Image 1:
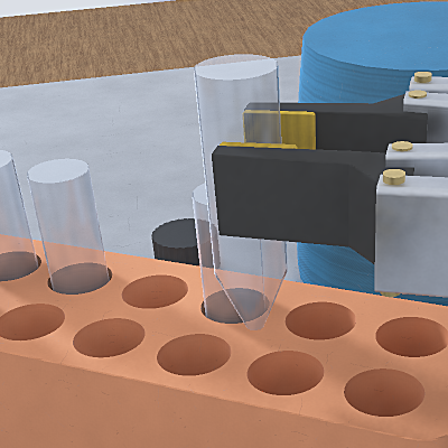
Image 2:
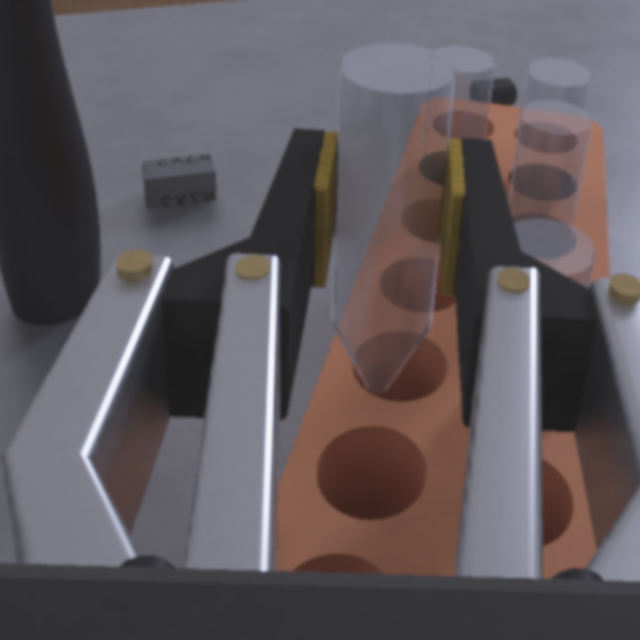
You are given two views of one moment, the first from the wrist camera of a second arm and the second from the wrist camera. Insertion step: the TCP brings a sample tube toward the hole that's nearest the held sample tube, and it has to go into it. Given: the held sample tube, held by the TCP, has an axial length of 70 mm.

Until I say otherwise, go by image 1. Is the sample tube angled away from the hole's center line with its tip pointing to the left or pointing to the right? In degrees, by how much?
0 deg

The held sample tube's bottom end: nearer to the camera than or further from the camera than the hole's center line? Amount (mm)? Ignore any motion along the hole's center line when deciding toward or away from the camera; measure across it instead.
2 mm further

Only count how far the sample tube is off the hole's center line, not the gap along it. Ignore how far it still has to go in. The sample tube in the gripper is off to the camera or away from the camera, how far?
Away from the camera, 2 mm.

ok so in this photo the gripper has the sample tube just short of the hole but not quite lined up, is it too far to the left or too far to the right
too far to the left

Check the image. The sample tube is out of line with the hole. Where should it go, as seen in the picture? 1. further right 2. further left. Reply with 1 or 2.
1
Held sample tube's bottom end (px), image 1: (255, 325)
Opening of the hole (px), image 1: (285, 372)
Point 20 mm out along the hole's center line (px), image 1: (282, 312)
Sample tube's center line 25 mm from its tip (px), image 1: (249, 244)
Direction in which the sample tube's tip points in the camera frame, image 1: [0.05, 0.81, 0.59]
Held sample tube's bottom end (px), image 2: (377, 383)
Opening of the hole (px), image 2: (371, 470)
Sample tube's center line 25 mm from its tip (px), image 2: (384, 283)
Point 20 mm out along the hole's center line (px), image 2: (376, 395)
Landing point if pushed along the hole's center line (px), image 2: (374, 437)
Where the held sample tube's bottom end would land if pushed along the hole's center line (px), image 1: (258, 369)

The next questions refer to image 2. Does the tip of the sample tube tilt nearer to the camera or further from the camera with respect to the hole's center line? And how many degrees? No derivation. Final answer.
0 deg
